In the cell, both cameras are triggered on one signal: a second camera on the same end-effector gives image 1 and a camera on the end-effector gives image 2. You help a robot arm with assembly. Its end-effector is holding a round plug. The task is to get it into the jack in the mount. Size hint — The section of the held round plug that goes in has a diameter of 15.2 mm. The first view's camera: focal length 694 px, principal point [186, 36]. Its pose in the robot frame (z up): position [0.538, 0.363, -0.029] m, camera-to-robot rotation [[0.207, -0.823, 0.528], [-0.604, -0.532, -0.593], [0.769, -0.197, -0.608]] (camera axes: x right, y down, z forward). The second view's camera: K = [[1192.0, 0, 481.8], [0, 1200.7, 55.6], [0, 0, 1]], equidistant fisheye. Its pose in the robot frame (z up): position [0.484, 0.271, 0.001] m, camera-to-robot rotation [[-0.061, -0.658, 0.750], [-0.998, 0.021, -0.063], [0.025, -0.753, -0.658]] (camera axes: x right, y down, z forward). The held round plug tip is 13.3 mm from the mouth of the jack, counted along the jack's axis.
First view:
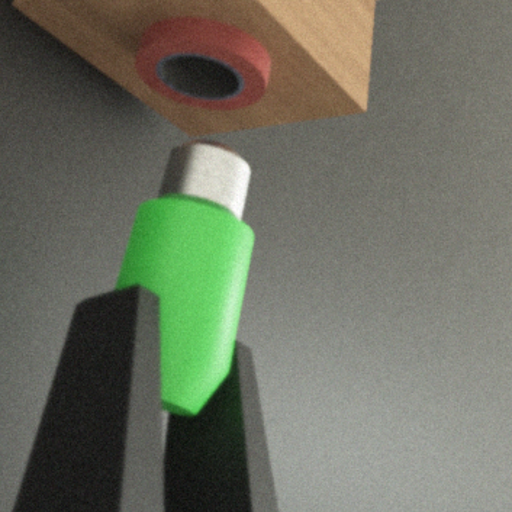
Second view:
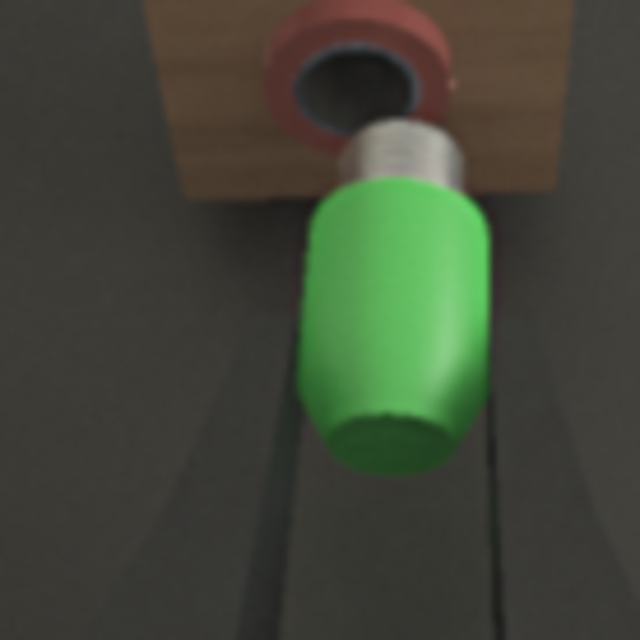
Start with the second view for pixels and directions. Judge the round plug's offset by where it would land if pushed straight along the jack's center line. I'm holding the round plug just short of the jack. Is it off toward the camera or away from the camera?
It's off toward the camera.
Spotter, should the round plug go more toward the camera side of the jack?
No
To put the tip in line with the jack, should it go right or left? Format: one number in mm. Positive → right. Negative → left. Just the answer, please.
-6.0
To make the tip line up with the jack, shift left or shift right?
Left
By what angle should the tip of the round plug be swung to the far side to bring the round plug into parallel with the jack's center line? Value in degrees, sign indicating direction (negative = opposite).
0.2
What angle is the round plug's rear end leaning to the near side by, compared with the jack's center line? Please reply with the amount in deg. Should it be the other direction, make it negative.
-0.2
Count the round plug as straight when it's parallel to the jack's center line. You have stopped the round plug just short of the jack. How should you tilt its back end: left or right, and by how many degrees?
Right, 2.6°
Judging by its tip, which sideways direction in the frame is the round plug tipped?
Right
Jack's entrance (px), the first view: [199, 77]
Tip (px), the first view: [212, 153]
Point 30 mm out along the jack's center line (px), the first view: [164, 228]
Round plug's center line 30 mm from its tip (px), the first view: [172, 318]
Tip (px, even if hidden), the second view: [402, 152]
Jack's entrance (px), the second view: [356, 91]
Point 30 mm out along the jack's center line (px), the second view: [353, 264]
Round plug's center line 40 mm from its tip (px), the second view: [391, 425]
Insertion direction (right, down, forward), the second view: [-0.06, -0.66, 0.75]
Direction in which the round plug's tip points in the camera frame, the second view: [-0.02, -0.66, 0.75]
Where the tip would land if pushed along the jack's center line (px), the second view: [401, 81]
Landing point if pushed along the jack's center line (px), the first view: [224, 91]
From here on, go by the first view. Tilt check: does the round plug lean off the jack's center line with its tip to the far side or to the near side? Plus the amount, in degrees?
Far side, 1.9°
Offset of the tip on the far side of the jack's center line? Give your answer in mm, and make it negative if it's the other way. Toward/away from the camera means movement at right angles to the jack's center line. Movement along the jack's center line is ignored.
3.4
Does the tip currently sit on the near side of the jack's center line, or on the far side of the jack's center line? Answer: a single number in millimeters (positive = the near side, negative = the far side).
-3.4
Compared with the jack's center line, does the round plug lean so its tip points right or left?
Right
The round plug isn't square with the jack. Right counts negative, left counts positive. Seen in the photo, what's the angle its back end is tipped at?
1.8°
